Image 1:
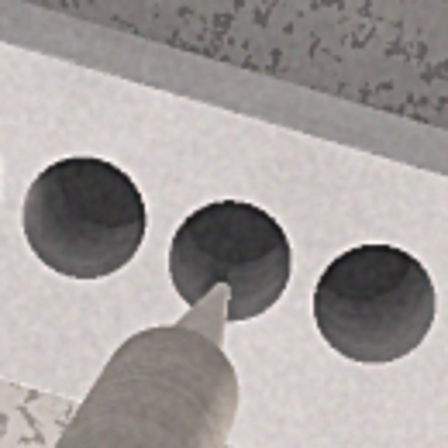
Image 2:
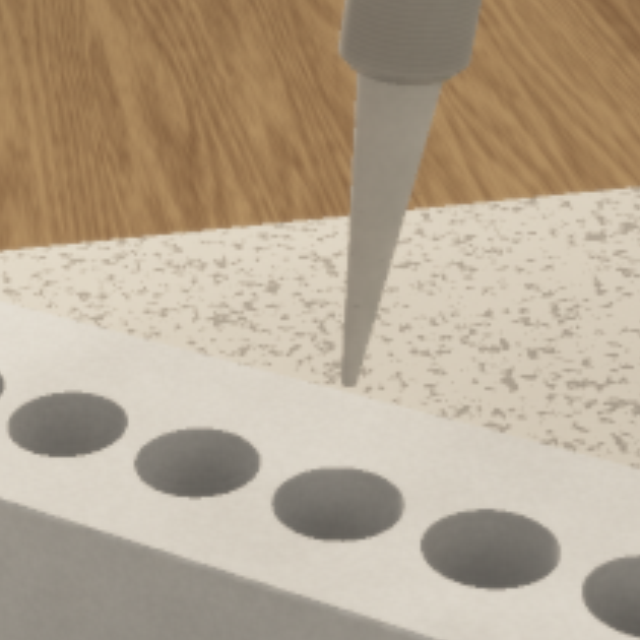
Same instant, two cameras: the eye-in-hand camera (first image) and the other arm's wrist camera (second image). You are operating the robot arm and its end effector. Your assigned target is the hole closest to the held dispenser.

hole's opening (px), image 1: [230, 261]
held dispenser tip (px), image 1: [221, 289]
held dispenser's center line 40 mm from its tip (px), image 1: [159, 415]
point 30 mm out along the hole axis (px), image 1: [221, 323]
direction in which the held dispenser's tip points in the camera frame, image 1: [0.11, -0.31, 0.95]
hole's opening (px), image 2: [337, 503]
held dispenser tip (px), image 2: [348, 383]
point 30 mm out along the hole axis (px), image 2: [350, 245]
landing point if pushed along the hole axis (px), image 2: [342, 503]
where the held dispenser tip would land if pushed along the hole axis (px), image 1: [225, 262]

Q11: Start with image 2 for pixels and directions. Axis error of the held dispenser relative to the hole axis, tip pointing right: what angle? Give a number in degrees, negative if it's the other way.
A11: -6

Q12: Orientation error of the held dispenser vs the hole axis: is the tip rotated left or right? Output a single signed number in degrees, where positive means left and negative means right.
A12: +6

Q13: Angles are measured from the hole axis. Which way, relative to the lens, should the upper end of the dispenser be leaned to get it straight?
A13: Toward the lens

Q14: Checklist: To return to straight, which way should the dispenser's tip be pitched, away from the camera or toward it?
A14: The tip should be pitched 2° away from the camera.

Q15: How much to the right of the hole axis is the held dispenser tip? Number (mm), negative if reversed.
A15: +0.5

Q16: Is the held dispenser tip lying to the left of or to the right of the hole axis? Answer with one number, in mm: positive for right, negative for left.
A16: +0.5

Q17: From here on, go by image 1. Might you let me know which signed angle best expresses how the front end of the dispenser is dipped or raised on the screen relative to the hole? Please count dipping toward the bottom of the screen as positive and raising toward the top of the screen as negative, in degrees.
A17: -3°

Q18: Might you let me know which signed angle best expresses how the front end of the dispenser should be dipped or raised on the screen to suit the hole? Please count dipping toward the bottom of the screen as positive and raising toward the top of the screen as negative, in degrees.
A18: +3°
